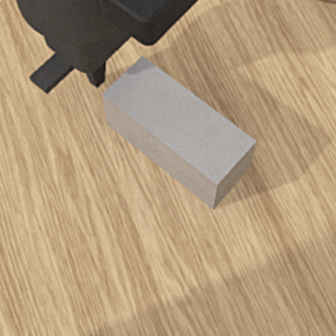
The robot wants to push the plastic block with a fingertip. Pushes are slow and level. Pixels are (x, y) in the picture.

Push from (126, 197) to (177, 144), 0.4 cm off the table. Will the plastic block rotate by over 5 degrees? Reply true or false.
false
